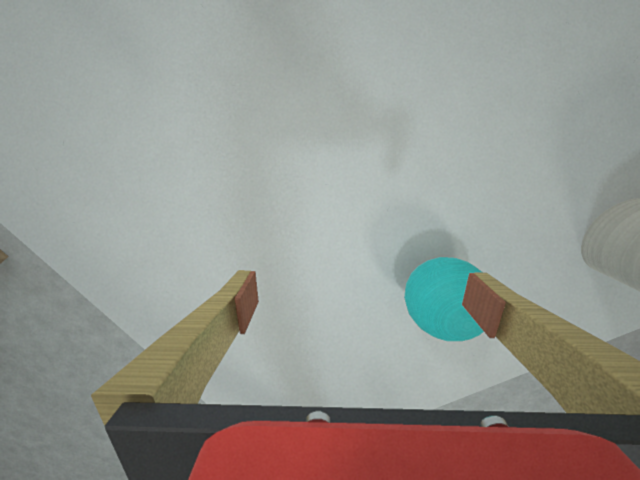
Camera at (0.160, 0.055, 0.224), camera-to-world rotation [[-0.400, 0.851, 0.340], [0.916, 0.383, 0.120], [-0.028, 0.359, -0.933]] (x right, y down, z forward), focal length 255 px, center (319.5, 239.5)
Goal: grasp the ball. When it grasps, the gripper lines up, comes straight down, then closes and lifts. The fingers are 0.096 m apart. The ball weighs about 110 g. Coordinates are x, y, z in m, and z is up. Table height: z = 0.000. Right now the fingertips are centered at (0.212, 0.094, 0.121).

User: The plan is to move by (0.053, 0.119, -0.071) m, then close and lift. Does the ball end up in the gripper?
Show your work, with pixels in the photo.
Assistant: Open fingertips: (390, 341) and (504, 343)
Their height above the table: 0.050 m
Way in: clear.
The fingers overlap it by 0.008 m from their tips.
They meet a corner or a slope.
That's too steep for friction to hold.
Answer: No.
